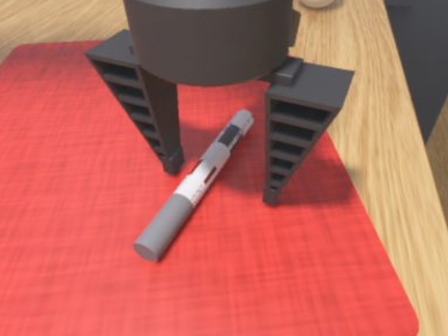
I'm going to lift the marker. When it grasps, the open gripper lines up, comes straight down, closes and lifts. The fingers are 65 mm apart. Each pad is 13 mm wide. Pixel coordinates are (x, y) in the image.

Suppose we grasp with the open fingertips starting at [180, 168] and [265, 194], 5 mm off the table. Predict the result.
It's held firmly, and lifts cleanly.
